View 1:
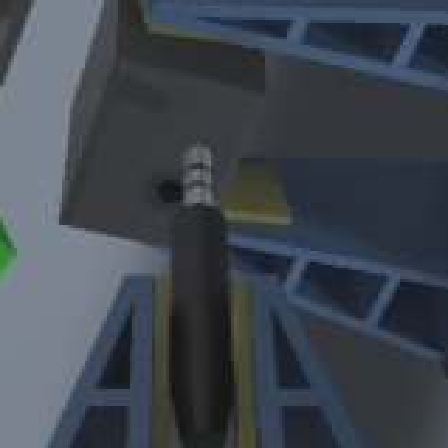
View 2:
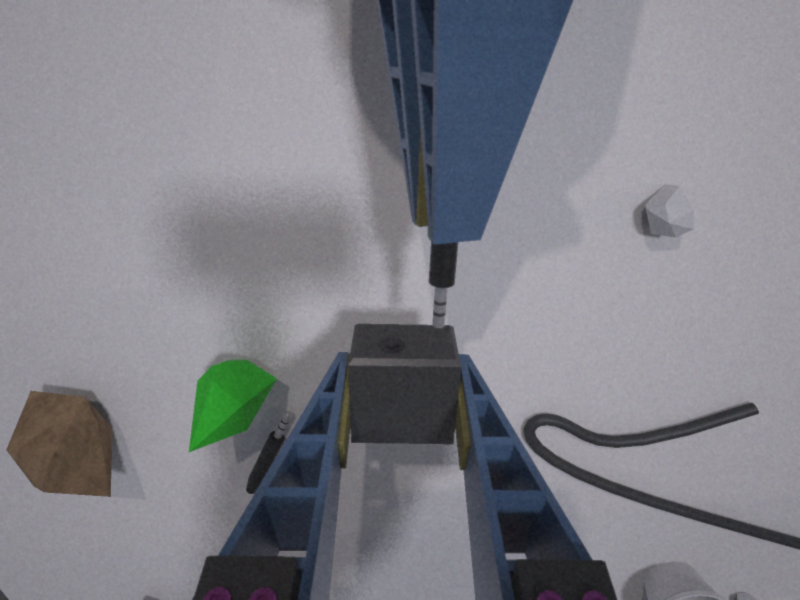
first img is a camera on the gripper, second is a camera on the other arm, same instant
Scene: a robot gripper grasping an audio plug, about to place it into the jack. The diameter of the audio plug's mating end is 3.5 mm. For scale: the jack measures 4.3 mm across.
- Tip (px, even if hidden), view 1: (197, 153)
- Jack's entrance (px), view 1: (169, 191)
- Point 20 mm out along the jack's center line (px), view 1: (168, 292)
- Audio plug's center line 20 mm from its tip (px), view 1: (199, 258)
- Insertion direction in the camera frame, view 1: [0.00, -0.60, 0.80]
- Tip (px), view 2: (438, 326)
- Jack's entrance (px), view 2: (391, 345)
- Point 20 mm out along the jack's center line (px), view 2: (392, 283)
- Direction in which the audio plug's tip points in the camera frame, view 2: [-0.03, 0.88, 0.47]
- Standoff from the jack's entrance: 7 mm
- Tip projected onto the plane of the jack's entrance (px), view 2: (436, 346)
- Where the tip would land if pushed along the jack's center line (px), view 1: (196, 122)
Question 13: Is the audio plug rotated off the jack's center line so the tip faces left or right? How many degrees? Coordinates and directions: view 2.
0°
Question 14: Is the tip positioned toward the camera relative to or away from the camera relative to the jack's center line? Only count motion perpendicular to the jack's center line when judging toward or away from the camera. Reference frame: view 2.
Away
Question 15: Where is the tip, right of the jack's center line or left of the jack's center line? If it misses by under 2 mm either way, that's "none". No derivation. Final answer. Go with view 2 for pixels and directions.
Right
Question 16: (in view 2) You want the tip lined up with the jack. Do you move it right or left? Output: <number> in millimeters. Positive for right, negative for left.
-13
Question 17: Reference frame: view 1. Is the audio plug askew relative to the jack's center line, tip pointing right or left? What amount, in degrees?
0°
